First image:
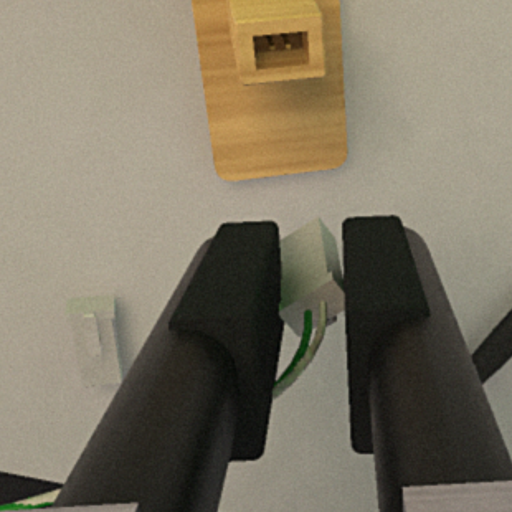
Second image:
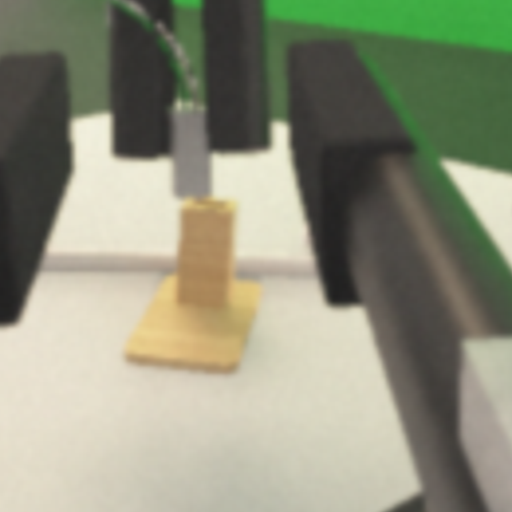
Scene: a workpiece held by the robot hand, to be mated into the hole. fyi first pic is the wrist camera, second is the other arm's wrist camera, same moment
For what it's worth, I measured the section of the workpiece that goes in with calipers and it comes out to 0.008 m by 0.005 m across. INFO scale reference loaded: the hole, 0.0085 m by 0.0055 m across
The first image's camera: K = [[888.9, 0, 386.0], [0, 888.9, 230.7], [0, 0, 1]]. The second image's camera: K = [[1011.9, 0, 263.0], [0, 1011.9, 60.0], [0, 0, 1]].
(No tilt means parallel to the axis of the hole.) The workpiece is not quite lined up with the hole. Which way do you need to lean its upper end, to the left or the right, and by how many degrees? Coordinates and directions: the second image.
To the right, 4°

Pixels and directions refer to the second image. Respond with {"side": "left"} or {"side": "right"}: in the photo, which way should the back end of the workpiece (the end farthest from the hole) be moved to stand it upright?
{"side": "right"}

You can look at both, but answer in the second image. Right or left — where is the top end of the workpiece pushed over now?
It is pushed over to the left.

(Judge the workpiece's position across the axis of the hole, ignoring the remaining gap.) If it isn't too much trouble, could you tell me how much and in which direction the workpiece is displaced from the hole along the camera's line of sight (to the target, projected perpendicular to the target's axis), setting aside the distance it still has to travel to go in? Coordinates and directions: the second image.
28 mm toward the camera

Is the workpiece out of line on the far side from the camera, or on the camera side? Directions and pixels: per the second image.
On the camera side, 28 mm.

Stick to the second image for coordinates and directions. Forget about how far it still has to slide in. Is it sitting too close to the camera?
Yes

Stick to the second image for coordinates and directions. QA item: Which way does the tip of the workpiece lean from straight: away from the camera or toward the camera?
The tip leans 2° toward the camera.

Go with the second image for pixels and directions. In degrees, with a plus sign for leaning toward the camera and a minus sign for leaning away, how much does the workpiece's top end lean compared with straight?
-2°

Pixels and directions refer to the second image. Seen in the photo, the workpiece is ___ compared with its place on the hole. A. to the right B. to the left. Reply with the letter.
B

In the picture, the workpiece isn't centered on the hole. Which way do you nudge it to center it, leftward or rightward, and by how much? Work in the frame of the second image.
Rightward, 4 mm

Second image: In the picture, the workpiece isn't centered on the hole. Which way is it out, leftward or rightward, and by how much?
Leftward, 4 mm
